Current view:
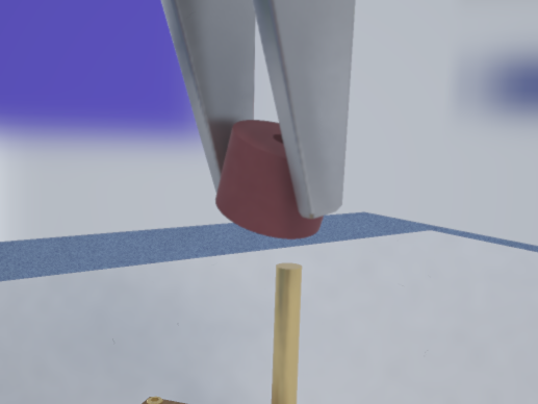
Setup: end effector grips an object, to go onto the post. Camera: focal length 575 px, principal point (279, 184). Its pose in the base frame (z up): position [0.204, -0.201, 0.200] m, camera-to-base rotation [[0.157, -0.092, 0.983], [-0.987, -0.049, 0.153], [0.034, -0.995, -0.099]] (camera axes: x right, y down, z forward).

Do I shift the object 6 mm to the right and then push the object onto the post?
No. Tilt the object's tail end 13° to the left and 16° further from the camera, pivoting on its leading end. Then make that move, and push it straight on.
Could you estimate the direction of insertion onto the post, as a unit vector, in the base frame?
[0.00, 0.00, -1.00]
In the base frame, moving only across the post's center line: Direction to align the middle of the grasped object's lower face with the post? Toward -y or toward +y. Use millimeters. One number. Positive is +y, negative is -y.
-6
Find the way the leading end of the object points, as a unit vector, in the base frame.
[0.23, 0.26, -0.94]
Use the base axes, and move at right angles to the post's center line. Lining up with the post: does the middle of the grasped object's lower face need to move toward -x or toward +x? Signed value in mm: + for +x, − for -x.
1
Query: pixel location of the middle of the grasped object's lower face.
(268, 212)
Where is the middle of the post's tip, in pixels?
(289, 265)
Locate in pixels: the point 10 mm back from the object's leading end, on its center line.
(277, 178)
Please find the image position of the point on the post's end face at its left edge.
(275, 265)
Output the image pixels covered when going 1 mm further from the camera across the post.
0.9
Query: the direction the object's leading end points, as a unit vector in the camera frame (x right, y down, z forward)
[-0.26, 0.90, 0.36]
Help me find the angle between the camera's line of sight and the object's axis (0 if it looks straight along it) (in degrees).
66
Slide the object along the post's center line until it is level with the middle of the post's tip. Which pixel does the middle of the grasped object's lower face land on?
(266, 264)
